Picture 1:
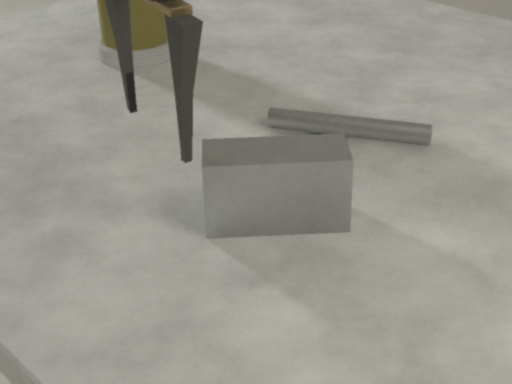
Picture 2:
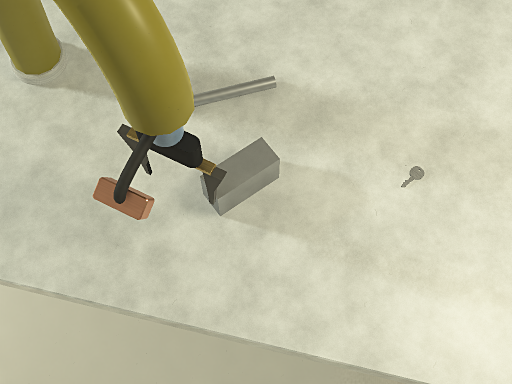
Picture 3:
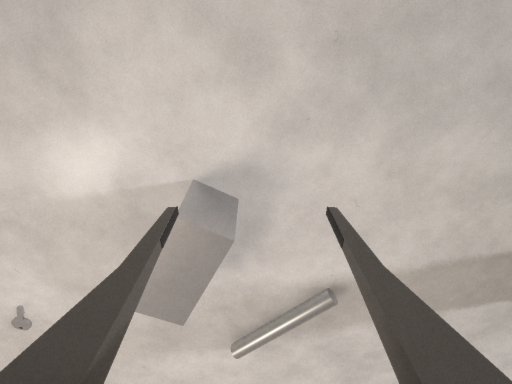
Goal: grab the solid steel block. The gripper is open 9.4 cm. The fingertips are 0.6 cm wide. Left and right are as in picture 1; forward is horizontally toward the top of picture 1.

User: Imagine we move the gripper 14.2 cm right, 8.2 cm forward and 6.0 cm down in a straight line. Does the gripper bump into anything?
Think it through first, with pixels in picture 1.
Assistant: Path of the gripper's tip: [157, 134] to [337, 151]
Height above the table: 6.6 cm to 0.7 cm
After 1.9 cm, a finger hits the solid steel block at [212, 160].
Answer: Yes.
